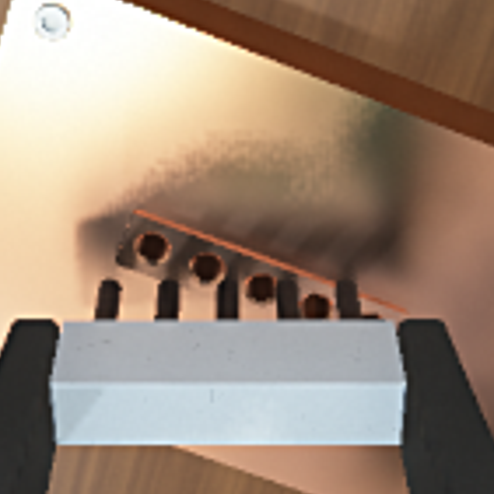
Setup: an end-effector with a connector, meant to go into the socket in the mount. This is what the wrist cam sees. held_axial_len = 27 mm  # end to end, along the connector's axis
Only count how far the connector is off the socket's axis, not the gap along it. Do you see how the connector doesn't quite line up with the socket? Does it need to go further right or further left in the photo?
It needs to go further right.

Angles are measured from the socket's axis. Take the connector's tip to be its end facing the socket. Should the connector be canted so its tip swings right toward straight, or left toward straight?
Right

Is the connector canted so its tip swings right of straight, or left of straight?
Left

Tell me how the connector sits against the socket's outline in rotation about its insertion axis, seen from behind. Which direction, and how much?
Counterclockwise, 21 degrees

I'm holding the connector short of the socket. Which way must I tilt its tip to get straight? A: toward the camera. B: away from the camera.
B

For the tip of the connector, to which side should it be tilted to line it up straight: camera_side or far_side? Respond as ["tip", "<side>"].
["tip", "far_side"]

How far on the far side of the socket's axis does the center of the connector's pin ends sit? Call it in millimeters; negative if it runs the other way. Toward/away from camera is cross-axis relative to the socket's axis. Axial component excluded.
-0.3
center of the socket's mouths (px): (261, 289)
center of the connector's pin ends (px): (228, 288)
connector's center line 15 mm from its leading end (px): (228, 353)
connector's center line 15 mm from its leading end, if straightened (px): (220, 342)
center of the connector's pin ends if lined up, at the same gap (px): (261, 294)
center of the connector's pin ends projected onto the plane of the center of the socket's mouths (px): (228, 283)
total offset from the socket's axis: 4.6 mm
